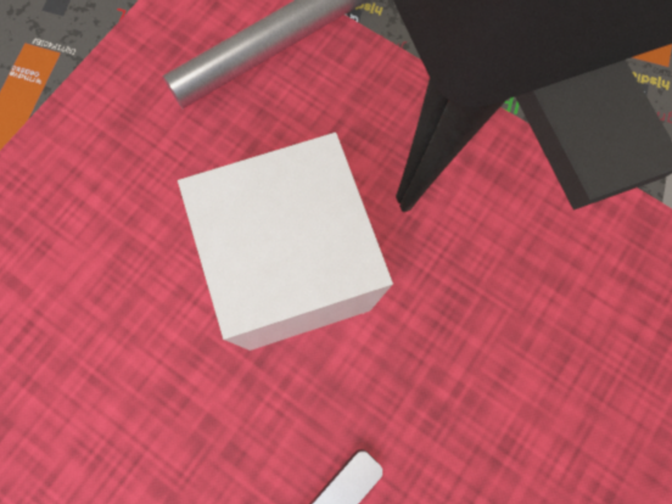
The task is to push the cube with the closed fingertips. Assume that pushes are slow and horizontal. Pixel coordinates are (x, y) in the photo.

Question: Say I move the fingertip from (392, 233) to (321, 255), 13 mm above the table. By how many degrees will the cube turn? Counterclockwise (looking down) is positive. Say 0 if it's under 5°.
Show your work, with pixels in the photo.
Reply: In the photo, it goes mostly left.
The center of mass is at (287, 254). Projected to the push's height, it's at (290, 265).
The push's line passes through the center of mass.
Pushing left, through the center of mass, slides it with almost no turn.
Answer: 0
